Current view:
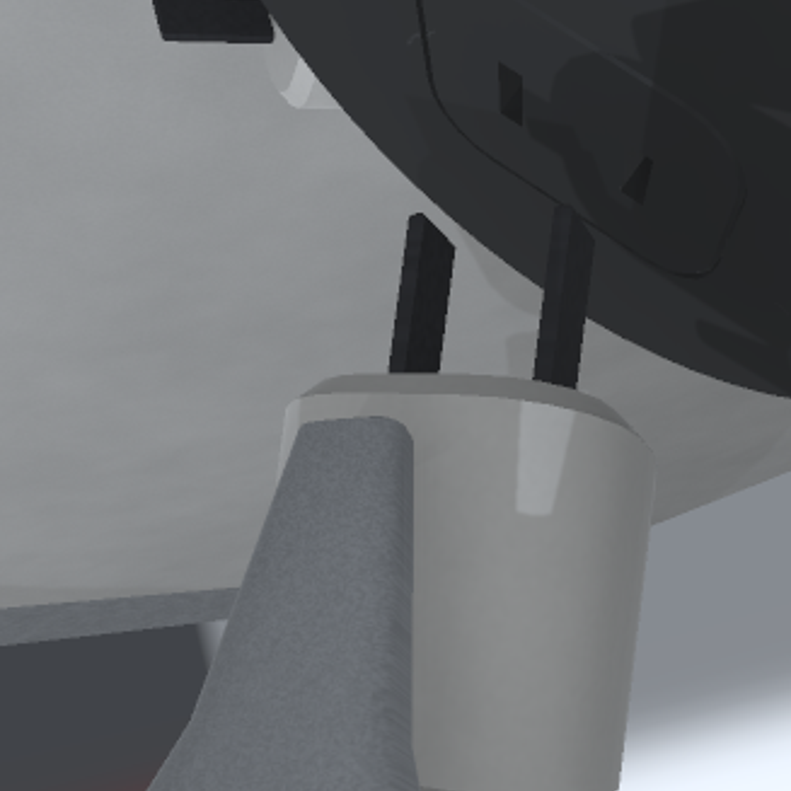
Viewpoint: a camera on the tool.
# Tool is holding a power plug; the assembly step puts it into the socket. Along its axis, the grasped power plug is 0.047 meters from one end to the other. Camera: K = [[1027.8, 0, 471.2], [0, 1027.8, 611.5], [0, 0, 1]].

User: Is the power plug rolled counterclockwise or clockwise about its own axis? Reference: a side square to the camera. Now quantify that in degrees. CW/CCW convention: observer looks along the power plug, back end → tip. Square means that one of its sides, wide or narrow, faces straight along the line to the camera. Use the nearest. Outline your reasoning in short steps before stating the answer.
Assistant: Across its tip, its midline runs from [425, 228] to [584, 219]
Square to the camera, that would run from [417, 212] to [587, 235]
So it's rolled about 24° counterclockwise
Final answer: 24° counterclockwise
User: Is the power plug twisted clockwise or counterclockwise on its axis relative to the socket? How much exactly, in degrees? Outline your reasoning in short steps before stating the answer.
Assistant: Across its tip, its midline runs from [425, 228] to [584, 219]
Matched to the socket, that would run from [417, 216] to [588, 232]
So it's rolled about 19° counterclockwise
Final answer: 19° counterclockwise
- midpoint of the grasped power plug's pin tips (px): [502, 224]
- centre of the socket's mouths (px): [572, 135]
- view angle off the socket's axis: 64°
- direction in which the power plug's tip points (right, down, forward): [0.13, -0.99, 0.05]
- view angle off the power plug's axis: 67°
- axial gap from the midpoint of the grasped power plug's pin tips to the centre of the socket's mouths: 9.5 mm
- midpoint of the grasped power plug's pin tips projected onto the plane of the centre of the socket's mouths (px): [569, 133]
